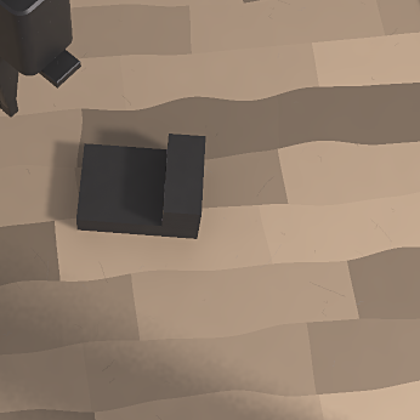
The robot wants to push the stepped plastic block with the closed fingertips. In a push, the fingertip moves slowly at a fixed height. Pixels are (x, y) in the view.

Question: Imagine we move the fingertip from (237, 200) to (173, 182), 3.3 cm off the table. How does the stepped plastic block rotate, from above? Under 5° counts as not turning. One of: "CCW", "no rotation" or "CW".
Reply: no rotation
